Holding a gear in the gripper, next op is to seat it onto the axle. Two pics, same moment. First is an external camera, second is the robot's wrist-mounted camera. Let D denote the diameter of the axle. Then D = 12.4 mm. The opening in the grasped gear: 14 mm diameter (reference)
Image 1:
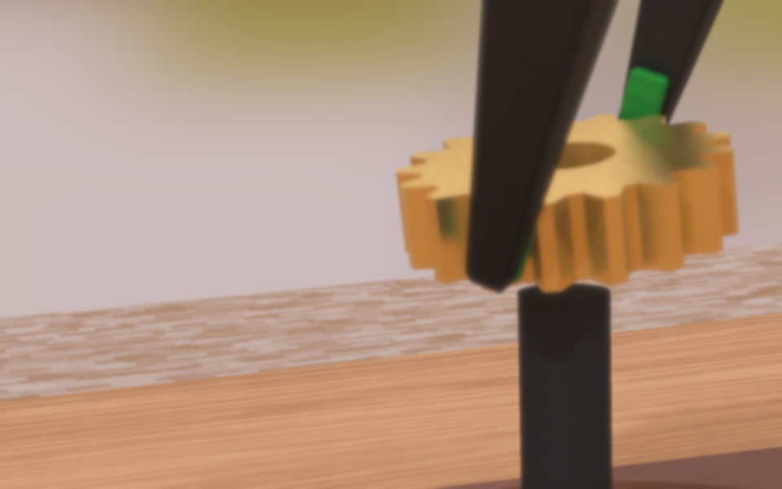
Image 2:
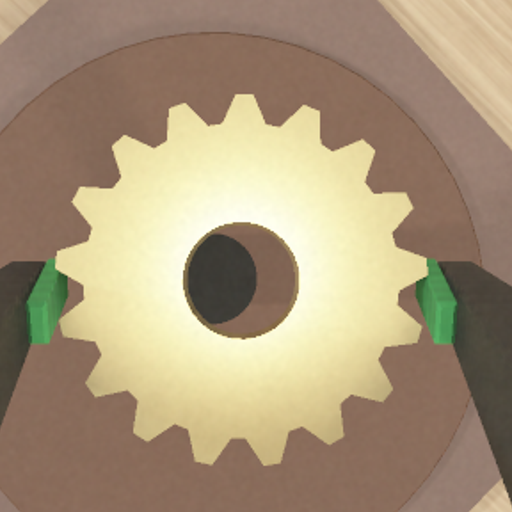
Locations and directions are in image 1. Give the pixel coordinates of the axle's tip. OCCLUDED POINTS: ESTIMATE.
(563, 291)

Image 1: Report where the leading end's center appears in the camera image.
(570, 236)

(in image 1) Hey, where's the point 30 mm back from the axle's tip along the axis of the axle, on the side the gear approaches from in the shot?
(560, 65)

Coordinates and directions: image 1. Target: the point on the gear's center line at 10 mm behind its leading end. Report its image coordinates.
(563, 164)

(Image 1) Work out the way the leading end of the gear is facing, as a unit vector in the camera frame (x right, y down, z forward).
[0.12, 0.95, 0.29]

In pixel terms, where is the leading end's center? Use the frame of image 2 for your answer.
(241, 279)

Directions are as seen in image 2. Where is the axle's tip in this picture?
(212, 278)

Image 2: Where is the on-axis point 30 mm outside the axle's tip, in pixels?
(249, 286)

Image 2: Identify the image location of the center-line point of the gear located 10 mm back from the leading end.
(241, 280)

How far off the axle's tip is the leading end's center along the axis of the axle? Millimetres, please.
7 mm

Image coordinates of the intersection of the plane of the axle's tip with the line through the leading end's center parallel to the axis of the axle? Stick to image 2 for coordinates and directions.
(232, 278)

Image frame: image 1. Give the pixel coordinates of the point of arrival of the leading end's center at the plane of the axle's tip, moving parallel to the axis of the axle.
(570, 287)

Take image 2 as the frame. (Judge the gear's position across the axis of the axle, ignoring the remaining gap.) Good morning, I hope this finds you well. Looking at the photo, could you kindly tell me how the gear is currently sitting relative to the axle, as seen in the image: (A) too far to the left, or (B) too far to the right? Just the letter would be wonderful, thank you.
B

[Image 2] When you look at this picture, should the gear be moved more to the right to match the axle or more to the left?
left

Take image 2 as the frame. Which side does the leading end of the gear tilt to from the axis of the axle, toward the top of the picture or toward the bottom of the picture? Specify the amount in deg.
1° down

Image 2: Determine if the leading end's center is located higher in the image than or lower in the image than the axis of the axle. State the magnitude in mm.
0 mm

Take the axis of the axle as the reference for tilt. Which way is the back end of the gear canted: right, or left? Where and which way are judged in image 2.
It's canted left.

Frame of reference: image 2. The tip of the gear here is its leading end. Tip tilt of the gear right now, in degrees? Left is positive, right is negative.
-9°

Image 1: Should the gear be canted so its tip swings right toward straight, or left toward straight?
Left

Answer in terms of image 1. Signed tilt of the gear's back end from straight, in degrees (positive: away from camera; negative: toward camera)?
-8°

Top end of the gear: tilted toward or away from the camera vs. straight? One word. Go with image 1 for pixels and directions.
toward

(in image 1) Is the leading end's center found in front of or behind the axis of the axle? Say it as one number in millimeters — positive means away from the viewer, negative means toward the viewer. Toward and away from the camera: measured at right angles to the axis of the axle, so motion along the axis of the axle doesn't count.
3
